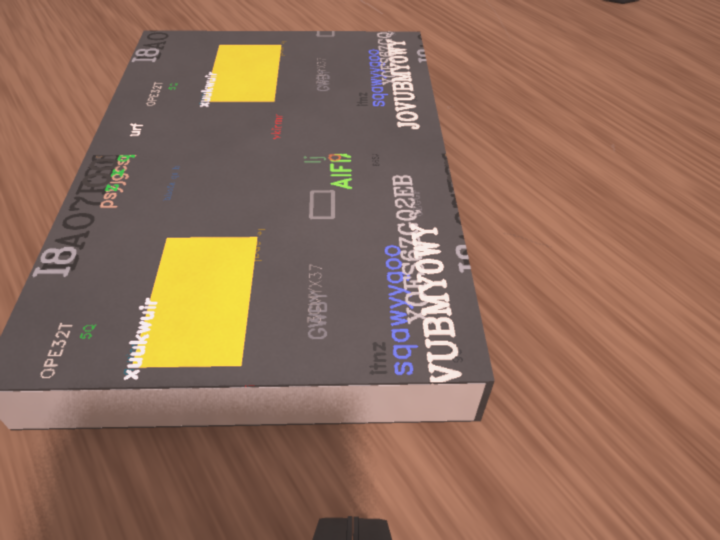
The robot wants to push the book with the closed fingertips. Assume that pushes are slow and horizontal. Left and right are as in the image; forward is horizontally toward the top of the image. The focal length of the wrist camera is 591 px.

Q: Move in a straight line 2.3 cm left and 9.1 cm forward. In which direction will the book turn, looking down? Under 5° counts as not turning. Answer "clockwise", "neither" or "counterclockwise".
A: neither

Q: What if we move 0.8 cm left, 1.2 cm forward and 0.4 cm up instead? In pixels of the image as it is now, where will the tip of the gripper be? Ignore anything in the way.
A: (315, 464)
